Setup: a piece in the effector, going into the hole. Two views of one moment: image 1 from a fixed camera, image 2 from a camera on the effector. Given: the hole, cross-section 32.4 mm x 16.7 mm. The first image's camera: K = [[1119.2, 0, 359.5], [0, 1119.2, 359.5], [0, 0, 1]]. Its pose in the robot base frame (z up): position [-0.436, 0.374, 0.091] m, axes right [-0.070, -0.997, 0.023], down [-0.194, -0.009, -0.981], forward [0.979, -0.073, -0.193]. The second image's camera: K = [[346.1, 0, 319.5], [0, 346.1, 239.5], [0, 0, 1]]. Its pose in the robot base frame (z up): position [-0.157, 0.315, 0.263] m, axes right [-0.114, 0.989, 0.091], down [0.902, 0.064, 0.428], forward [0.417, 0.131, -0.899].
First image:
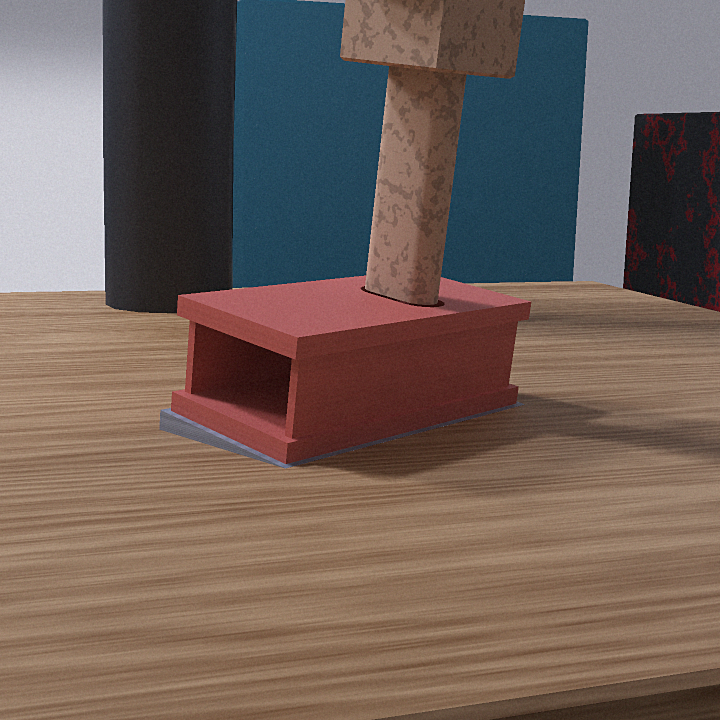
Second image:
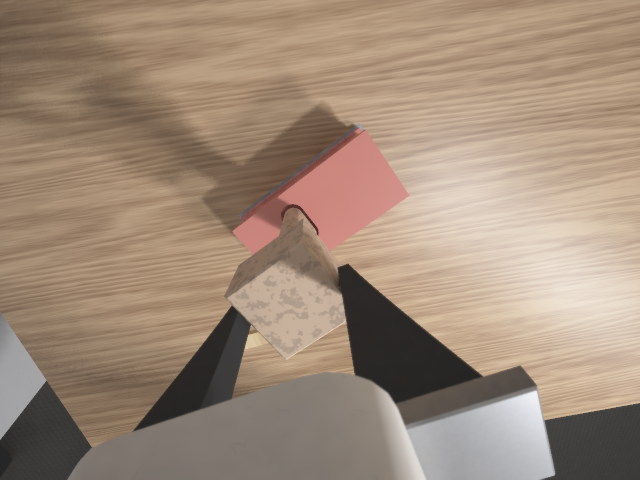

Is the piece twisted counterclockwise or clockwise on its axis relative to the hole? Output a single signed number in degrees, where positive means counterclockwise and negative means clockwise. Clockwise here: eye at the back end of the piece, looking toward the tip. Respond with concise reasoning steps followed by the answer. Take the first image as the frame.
Across its tip, its midline runs from [370, 286] to [432, 304]
Matched to the hole, that would run from [370, 286] to [432, 304]
So it's rolled about 0°
=> 0
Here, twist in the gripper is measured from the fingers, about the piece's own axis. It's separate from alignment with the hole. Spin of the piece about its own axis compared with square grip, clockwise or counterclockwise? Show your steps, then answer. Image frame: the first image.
Across its tip, its midline runs from [370, 286] to [432, 304]
Square in the fingers, that would run from [378, 285] to [424, 305]
So it's rolled about 16° counterclockwise
=> counterclockwise
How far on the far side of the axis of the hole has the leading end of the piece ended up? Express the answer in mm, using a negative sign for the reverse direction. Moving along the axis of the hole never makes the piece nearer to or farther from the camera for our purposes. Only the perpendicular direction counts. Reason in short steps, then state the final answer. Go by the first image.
The first image: tip at [400, 295], hole at [402, 295]
The second image: tip at [300, 225], hole at [300, 224]
Let g be the gap along the axis, d the offset away from the first image's camera, and s the offset to the right in the first image
s ≈ -0.5 mm
In the first image it looks 0.2 mm out along the axis: 0.98 g + 0.21 d = 0.2
In the second image it looks 0.4 mm out along the axis: 0.31 g + 0.94 d - 0.12 s = 0.4
Solving: g = 0.1 mm, d = 0.3 mm
=> 0.3
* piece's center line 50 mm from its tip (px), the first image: [418, 145]
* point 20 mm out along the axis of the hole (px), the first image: [409, 237]
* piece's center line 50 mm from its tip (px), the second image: [298, 252]
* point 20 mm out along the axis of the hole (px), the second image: [299, 234]
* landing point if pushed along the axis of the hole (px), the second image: [300, 225]
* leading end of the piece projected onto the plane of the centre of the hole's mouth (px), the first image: [400, 295]
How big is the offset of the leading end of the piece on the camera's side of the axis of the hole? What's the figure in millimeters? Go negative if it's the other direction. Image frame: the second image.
-0.4
